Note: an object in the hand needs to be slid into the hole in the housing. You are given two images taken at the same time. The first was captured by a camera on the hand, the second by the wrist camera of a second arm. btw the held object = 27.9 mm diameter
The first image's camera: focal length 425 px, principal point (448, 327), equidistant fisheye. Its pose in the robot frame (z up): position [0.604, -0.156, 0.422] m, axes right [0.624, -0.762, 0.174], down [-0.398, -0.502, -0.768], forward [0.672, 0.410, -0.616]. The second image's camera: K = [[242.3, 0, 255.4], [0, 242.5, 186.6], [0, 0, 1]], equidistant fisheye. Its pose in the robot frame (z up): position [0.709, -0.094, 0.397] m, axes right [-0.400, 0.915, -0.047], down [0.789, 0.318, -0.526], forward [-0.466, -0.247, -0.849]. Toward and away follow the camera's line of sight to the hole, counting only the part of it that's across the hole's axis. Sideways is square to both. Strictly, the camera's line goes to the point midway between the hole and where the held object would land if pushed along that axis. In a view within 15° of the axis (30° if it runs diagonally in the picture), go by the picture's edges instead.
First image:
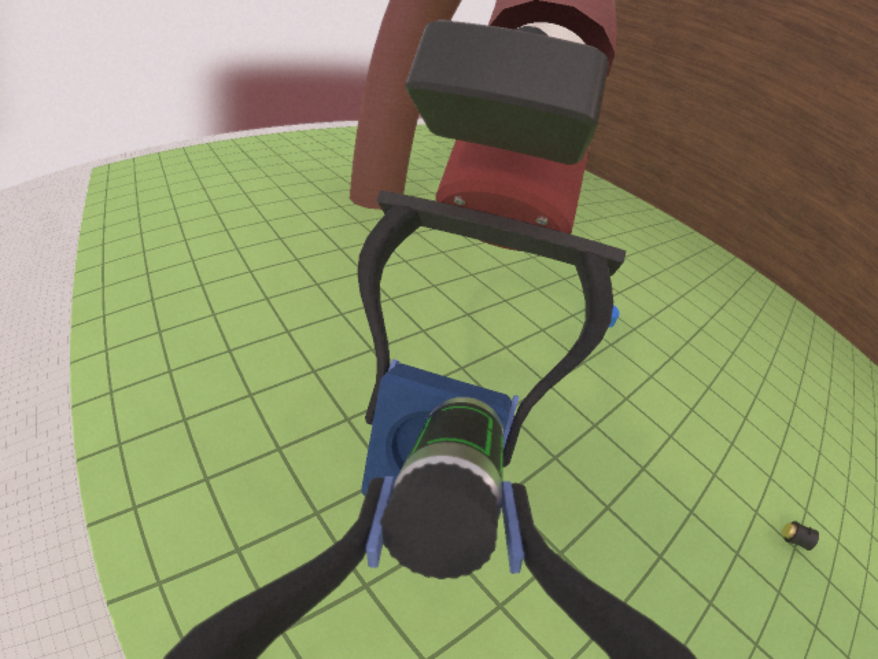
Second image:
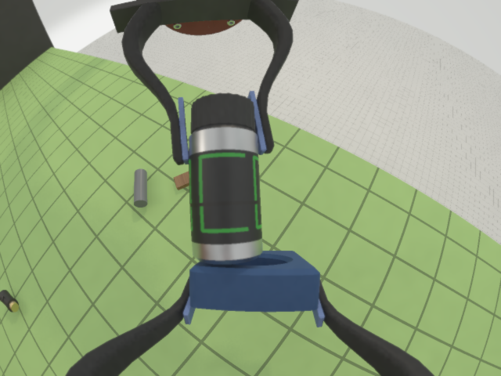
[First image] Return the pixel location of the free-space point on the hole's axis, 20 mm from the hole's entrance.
(416, 483)

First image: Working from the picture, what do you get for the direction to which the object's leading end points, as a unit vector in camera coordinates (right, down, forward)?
[0.13, -0.15, 0.98]

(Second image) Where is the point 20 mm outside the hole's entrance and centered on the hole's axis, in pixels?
(253, 214)

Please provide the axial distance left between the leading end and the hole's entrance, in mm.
2.4

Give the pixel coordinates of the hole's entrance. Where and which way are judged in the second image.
(252, 258)

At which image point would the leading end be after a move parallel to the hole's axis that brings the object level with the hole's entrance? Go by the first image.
(465, 429)

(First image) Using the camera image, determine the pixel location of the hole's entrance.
(431, 455)

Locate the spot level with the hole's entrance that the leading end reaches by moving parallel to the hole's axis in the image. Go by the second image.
(227, 263)

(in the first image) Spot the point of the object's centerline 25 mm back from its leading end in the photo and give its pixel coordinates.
(456, 464)

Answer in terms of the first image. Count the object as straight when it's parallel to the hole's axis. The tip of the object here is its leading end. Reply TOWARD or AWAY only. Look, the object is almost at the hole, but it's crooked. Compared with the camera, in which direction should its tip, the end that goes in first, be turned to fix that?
TOWARD

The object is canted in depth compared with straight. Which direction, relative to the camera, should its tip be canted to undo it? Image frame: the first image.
Toward the camera

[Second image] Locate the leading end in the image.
(227, 257)

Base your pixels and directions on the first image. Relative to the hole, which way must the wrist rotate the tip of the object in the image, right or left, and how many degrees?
Right, 3.2 degrees

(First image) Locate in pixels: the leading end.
(464, 432)

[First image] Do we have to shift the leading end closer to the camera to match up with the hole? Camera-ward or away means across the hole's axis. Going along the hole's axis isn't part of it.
no

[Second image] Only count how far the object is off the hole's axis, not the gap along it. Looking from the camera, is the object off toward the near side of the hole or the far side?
Near side

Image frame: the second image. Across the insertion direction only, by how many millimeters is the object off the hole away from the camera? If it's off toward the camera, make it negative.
-14.3 mm
